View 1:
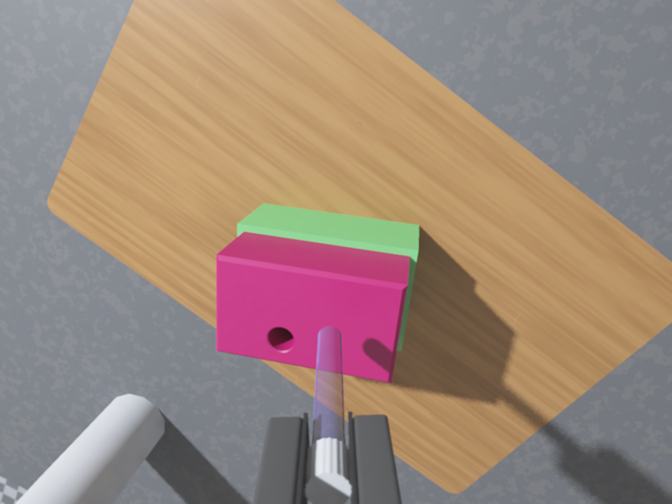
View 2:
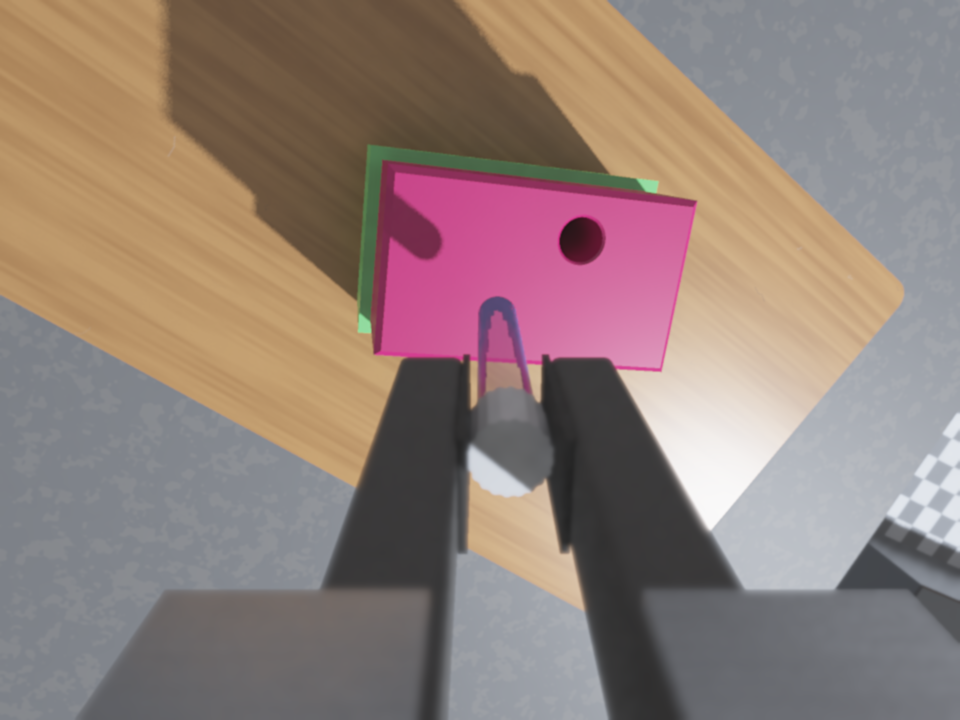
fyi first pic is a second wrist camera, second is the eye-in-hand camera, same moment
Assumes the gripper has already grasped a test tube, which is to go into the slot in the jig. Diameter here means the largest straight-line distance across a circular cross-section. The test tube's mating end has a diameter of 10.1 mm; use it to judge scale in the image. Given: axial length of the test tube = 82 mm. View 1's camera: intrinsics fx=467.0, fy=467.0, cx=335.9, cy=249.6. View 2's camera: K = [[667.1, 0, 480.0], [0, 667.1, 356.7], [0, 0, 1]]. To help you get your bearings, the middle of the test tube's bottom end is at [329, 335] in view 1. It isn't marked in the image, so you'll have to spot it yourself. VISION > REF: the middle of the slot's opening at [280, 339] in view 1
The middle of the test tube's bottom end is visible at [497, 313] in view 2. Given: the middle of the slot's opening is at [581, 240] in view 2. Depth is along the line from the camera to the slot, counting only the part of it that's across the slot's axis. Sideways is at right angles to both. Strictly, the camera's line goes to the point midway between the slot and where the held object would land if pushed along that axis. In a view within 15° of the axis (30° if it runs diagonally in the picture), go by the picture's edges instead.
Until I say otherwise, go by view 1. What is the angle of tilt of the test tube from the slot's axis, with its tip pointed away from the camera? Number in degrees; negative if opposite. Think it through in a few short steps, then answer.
Tip at [329, 335]
50 mm back along its center line: [329, 411]
If it were straight, that would be at [302, 411]
The difference has a component of 9.5 px towards the camera
At about 2.41 px/mm, that's 9.5 / 2.41 = 3.9 mm
Its back end leans asin(3.9 / 50) = 4° that way, so its tip points away from the camera
Answer: 4
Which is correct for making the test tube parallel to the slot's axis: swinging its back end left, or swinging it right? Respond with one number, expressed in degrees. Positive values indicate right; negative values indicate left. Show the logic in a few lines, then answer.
Tip at [329, 335]
50 mm back along its center line: [329, 411]
If it were straight, that would be at [302, 411]
The difference has a component of 24.4 px right
At about 3.02 px/mm, that's 24.4 / 3.02 = 8.1 mm
Its back end leans asin(8.1 / 50) = 9° that way, so its tip points left
Answer: -9
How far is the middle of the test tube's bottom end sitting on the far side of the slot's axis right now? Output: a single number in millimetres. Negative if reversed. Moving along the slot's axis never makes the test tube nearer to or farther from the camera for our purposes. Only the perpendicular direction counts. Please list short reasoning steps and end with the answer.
View 1: tip at [329, 335], slot at [280, 339]
View 2: tip at [497, 313], slot at [581, 240]
Let g be the gap along the axis, d the offset away from view 1's camera, and s the offset to the right in view 1
s ≈ 19.6 mm
In view 1 it looks -11.7 mm out along the axis: 0.57 g + 0.82 d - 0.06 s = -11.7
In view 2 it looks 25.9 mm across the axis (down is positive): -1.0 d - 0.01 s = 25.9
Solving: g = 19.1 mm, d = -26.1 mm
Answer: -26.1
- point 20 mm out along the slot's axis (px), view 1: [268, 362]
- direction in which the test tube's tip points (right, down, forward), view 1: [-0.01, -0.33, 0.94]
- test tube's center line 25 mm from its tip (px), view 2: [499, 342]
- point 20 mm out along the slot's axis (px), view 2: [606, 251]
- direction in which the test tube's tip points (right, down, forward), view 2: [0.00, -0.32, 0.95]
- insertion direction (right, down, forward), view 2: [-0.18, -0.31, 0.93]
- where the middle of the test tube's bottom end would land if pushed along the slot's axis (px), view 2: [483, 297]
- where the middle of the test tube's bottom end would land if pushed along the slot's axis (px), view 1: [337, 314]
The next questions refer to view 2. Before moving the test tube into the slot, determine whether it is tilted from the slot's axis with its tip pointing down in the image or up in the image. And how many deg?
0°
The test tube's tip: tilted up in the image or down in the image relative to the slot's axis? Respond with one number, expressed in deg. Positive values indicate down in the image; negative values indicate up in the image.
0
